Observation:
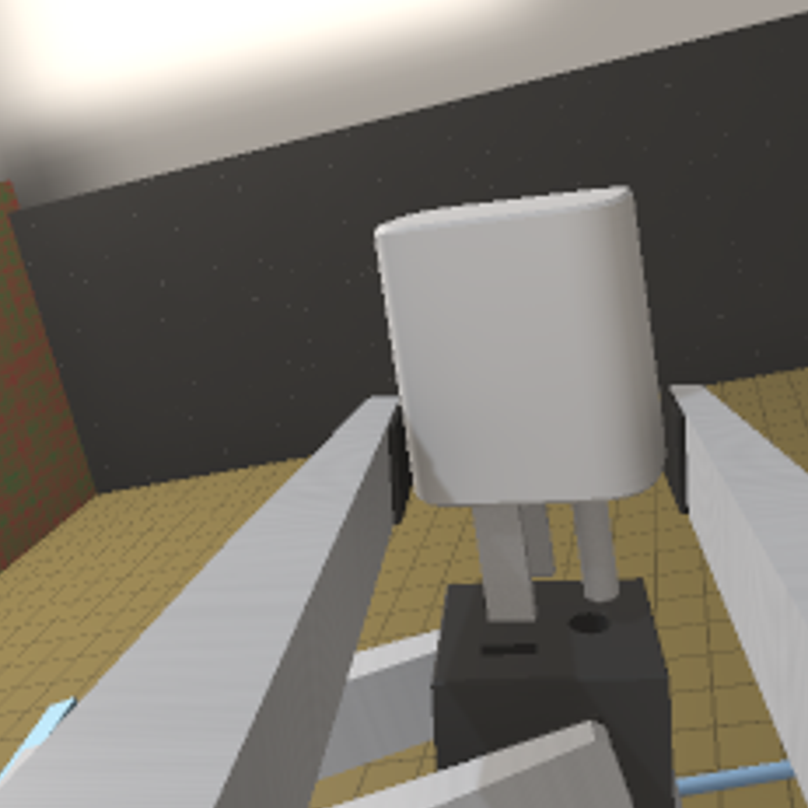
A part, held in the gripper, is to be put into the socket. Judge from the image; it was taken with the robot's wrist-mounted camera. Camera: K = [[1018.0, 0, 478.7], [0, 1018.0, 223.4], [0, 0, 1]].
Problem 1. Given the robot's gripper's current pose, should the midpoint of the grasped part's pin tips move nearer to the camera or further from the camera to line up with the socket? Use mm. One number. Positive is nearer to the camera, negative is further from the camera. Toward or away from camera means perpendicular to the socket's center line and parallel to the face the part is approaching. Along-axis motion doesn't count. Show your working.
Tip at (560, 596), socket at (546, 624)
Gap along the axis ≈ 3.7 mm
Pushed straight in, it lands at (561, 622)
Its miss has a component of 1.7 px further from the camera
Scale that way ≈ 3.6 px/mm
Offset = 1.7 / 3.6 = 0.5 mm
=> 0.5
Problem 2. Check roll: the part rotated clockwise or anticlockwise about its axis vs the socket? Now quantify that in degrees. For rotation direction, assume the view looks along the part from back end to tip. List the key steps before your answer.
Across its tip, its midline runs from (502, 597) to (619, 595)
Matched to the socket, that would run from (501, 603) to (619, 589)
So it's rolled about 13° clockwise
=> clockwise, 13°
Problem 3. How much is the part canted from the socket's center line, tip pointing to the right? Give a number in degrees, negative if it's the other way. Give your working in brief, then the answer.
Tip at (560, 596)
50 mm back along its center line: (508, 237)
If it were straight, that would be at (543, 234)
The difference has a component of 35.0 px to the left
At about 7.58 px/mm, that's 35.0 / 7.58 = 4.6 mm
Its back end leans asin(4.6 / 50) = 5° that way, so its tip points to the right
=> 5
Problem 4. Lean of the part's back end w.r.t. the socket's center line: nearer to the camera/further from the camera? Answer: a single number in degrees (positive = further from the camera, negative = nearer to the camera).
0
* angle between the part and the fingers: 90°
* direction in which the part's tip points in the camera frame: [0.14, 0.98, 0.10]
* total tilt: 5°
